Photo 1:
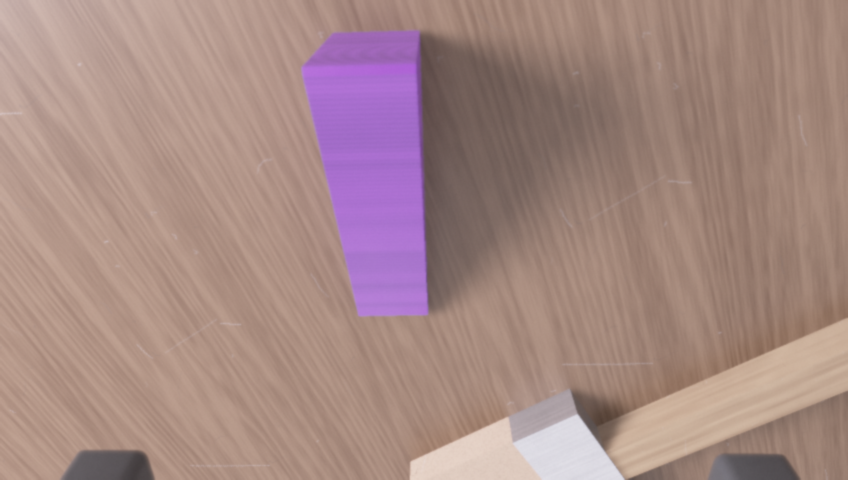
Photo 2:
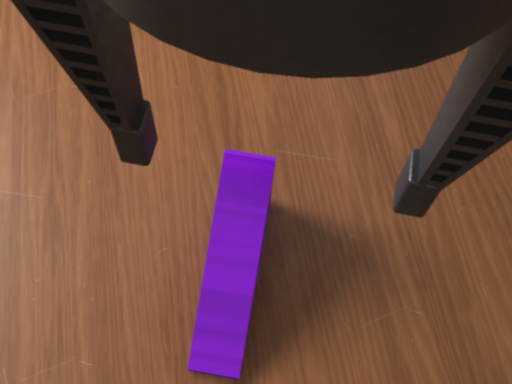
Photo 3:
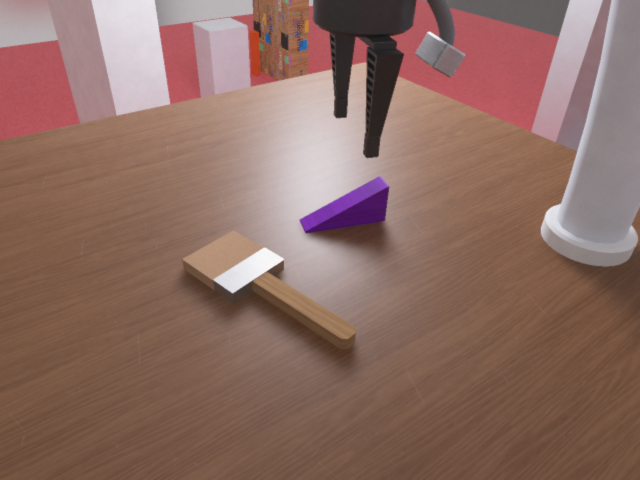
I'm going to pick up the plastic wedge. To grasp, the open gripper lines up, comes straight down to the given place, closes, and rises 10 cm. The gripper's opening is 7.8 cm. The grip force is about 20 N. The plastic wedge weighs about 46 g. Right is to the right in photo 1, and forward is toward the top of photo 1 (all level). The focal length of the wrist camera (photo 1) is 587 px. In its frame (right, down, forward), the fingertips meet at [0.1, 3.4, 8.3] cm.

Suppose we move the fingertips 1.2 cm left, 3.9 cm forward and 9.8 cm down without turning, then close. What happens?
It's held firmly, and lifts cleanly.

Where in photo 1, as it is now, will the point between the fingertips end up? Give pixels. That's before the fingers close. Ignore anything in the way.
[385, 61]

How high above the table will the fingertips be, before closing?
1.1 cm
